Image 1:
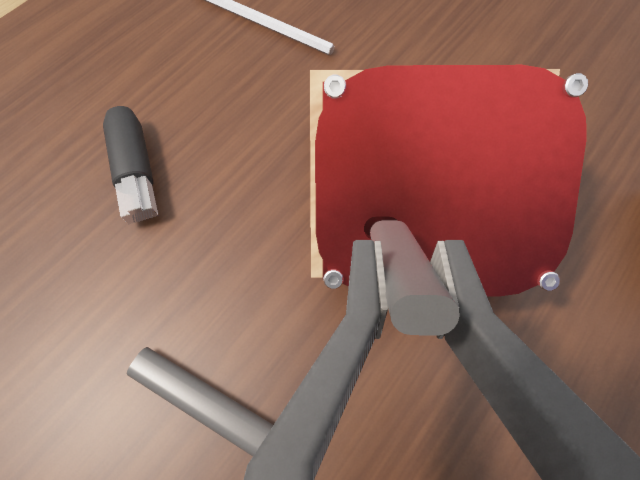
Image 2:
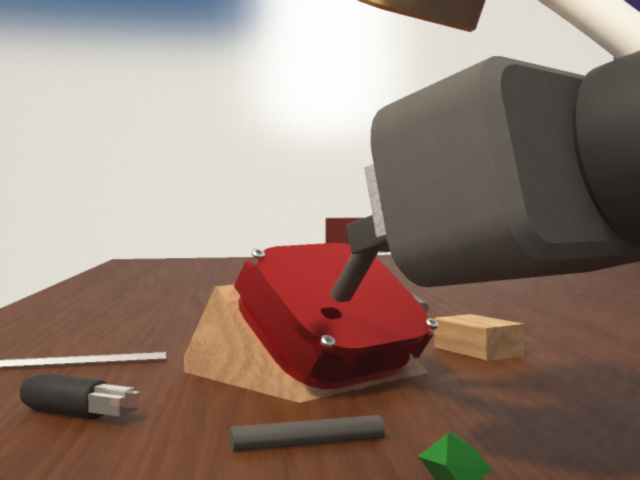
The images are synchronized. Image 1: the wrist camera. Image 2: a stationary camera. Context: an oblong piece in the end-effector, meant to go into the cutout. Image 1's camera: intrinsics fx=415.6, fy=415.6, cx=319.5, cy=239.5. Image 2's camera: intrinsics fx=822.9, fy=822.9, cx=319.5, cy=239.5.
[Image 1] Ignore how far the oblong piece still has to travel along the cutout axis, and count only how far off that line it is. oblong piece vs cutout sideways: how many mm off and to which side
0.9 mm, right
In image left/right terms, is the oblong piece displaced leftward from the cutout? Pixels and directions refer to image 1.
No
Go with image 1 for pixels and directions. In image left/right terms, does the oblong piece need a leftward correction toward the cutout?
Yes
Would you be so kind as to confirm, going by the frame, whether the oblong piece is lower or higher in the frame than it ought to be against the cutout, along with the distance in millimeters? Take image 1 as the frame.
Higher, 0.7 mm
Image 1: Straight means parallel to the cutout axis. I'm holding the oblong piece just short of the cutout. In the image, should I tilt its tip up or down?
Down
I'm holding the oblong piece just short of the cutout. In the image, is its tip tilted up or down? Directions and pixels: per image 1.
Up
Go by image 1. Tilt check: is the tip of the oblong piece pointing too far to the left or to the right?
right
